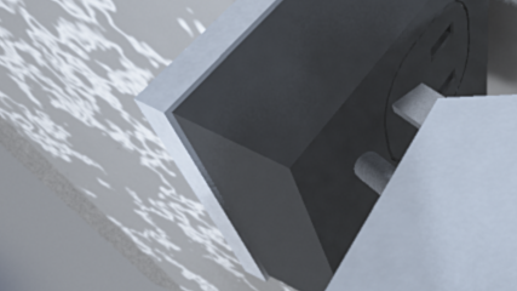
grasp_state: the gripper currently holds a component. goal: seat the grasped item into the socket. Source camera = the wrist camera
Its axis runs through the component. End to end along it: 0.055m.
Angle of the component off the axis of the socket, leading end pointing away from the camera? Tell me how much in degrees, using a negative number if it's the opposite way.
22

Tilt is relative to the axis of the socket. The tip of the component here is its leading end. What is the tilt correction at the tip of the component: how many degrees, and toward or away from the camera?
22° toward the camera

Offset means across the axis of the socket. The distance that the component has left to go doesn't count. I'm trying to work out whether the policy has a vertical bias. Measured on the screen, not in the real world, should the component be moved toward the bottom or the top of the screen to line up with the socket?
Top

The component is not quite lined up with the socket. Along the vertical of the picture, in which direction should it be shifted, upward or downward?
Upward

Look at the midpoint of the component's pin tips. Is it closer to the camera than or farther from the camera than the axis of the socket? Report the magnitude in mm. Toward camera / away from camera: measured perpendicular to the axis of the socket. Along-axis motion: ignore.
closer, 16 mm

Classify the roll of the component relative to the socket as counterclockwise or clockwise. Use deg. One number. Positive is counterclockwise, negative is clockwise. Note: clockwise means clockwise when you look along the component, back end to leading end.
-1
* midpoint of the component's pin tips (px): (393, 142)
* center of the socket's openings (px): (430, 83)
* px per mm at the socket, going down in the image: 5.4
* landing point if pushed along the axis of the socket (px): (370, 131)
